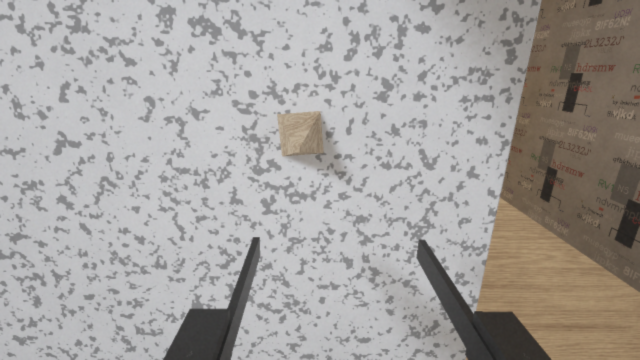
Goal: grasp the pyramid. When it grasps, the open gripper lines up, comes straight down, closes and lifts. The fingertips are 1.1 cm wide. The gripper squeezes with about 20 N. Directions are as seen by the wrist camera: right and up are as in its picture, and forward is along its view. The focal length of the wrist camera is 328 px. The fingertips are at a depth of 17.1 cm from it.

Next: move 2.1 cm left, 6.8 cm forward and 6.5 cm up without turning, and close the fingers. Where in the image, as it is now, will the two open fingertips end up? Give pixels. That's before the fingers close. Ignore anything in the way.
(248, 137) and (361, 140)

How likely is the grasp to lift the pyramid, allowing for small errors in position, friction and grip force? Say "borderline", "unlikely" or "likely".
likely

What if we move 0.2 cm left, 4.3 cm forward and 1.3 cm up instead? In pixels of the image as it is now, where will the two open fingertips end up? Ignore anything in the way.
(268, 212) and (393, 215)

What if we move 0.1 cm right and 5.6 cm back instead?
(234, 277) and (466, 280)

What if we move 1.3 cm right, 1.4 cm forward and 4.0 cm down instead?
(287, 312) and (431, 313)

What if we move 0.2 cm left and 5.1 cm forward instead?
(271, 230) and (391, 232)
